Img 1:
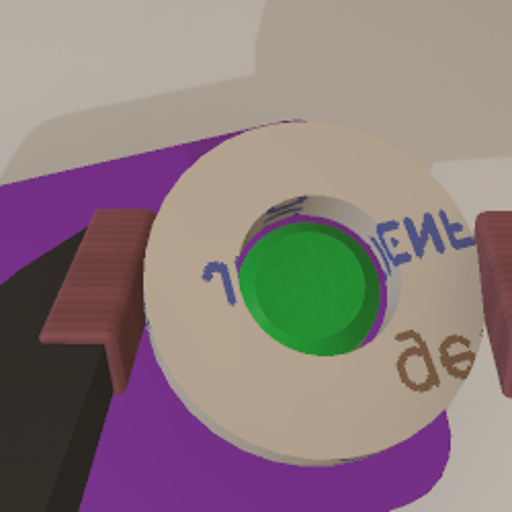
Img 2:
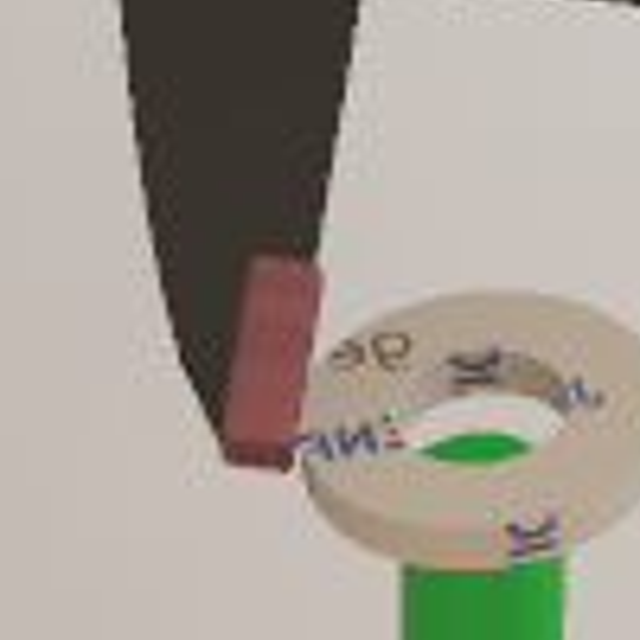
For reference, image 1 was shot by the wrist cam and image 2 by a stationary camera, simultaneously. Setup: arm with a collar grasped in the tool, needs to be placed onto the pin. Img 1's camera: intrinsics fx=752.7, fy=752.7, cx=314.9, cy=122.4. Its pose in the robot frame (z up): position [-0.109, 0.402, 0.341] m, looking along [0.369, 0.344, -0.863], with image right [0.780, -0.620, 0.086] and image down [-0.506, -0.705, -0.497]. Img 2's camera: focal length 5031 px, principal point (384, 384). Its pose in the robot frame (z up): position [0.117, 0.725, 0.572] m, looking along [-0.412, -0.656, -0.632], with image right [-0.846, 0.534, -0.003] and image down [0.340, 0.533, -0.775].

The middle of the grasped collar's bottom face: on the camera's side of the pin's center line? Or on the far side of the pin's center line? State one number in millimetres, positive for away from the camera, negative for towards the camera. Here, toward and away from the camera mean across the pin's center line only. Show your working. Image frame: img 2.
Img 2: lower end at (485, 449), pin at (483, 472)
Img 1: lower end at (311, 288), pin at (310, 283)
Let g be the gap along the axis, d the offset away from img 2's camera, and s the offset to the right in img 2
s ≈ 0.2 mm
In img 2 it looks 2.2 mm out along the axis: 0.76 g + 0.65 d = 2.2
In img 1 it looks -0.4 mm out along the axis: 0.32 g - 0.9 d - 0.3 s = -0.4
Solving: g = 2.0 mm, d = 1.1 mm
Final answer: 1.1
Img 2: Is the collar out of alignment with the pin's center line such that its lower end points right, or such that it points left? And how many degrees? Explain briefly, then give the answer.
Lower end at (485, 449)
10 mm back along its center line: (475, 369)
If it were straight, that would be at (486, 368)
The difference has a component of 10.7 px left
At about 10.58 px/mm, that's 10.7 / 10.58 = 1.0 mm
Its tail end leans asin(1.0 / 10) = 6° that way, so its lower end points right
Final answer: right, 6 deg
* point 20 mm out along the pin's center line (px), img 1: (328, 212)
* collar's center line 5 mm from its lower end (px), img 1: (320, 272)
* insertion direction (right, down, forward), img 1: [-0.09, 0.50, 0.86]
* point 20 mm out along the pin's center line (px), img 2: (485, 308)
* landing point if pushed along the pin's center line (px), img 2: (485, 464)
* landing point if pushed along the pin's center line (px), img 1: (309, 293)
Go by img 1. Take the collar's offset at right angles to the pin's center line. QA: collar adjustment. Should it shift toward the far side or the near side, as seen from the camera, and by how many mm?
Far side, 1.1 mm
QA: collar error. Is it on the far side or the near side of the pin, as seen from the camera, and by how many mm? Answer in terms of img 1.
Near side, 1.1 mm
